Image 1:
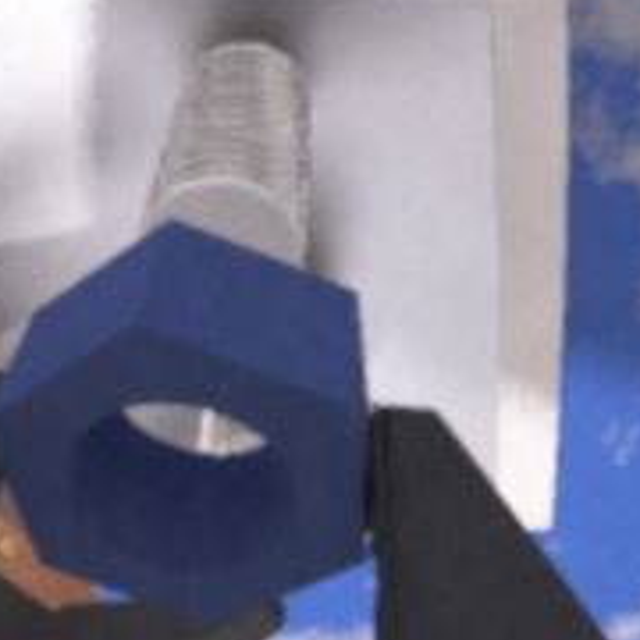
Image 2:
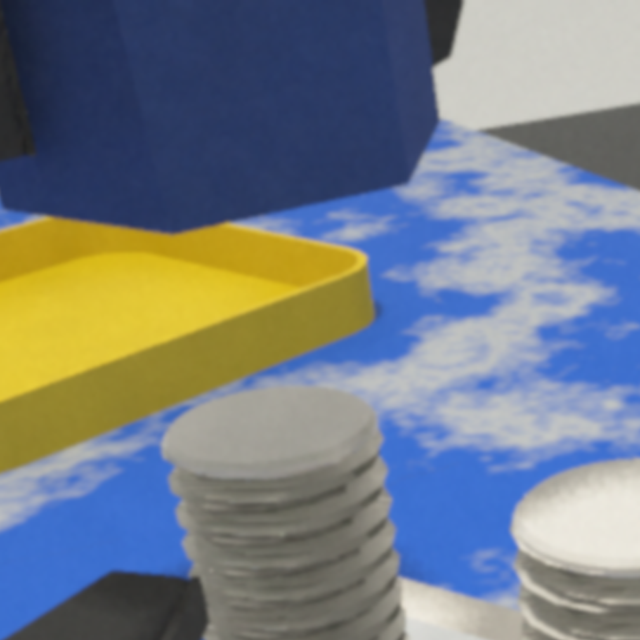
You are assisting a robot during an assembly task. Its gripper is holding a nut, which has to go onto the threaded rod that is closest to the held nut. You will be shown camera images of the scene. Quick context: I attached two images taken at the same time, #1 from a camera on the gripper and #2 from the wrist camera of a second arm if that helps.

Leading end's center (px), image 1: [206, 376]
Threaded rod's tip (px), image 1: [220, 252]
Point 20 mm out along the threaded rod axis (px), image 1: [206, 336]
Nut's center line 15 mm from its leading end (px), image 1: [187, 460]
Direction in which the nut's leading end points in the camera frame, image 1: [0.12, -0.68, 0.72]
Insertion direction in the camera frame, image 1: [0.08, -0.69, 0.72]
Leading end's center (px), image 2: [233, 165]
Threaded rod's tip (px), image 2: [270, 422]
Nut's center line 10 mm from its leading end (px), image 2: [210, 56]
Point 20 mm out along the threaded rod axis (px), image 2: [236, 235]
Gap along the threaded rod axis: 26.8 mm
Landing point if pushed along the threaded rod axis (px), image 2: [279, 421]
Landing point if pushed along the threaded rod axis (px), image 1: [225, 257]
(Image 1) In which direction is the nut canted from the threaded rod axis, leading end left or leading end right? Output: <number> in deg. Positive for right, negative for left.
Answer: 3
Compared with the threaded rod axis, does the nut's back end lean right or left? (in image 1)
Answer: Left
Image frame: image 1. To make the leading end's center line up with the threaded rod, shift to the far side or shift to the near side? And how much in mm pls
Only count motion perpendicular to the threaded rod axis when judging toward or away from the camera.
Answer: 0.7 mm to the near side
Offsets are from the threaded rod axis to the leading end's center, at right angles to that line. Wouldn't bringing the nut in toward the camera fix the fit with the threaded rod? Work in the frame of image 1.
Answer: Yes
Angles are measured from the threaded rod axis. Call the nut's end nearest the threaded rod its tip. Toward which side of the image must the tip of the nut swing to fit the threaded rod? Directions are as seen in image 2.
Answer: Left
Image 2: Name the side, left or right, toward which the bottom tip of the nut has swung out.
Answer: right
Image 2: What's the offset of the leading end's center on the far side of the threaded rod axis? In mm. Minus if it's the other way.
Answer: -0.3
